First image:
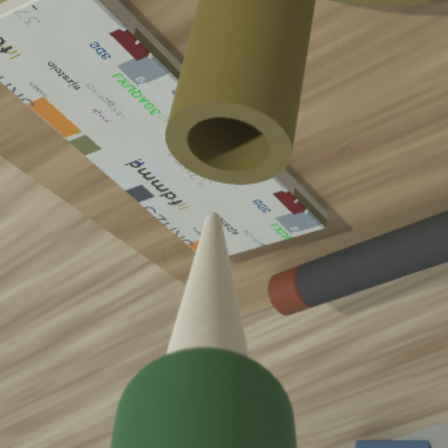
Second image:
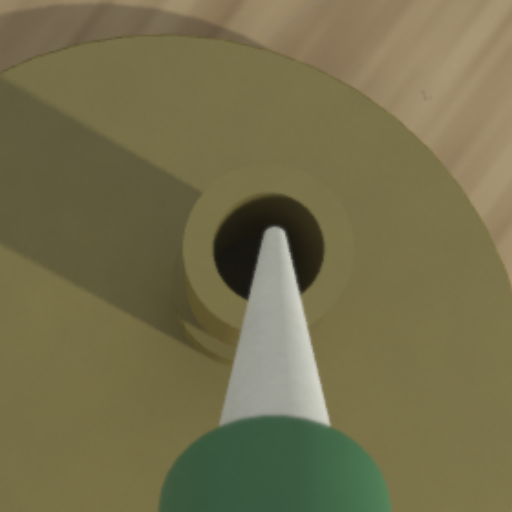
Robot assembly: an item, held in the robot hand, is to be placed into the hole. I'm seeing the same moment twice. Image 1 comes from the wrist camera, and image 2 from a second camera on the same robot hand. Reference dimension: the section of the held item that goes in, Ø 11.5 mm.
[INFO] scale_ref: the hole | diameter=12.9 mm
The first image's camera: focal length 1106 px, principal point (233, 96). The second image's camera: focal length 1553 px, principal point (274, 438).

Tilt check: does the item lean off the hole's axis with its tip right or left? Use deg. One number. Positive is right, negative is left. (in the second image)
+2.5
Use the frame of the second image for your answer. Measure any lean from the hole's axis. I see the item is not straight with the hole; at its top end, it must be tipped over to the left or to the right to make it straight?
It must be tipped to the right.
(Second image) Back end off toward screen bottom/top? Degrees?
Toward screen bottom, 31.4°
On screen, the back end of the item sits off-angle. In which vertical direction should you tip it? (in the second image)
Up
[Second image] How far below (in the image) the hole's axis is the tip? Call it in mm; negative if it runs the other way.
0
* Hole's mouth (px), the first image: (228, 145)
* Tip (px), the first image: (213, 220)
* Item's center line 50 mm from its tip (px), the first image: (205, 424)
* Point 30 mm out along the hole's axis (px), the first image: (193, 314)
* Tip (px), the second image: (274, 236)
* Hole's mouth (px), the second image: (268, 248)
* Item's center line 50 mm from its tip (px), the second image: (274, 510)
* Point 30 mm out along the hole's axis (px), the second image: (283, 217)
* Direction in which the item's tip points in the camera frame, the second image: [0.00, -0.54, 0.84]
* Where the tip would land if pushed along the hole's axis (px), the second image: (268, 250)
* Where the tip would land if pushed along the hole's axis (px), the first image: (228, 144)
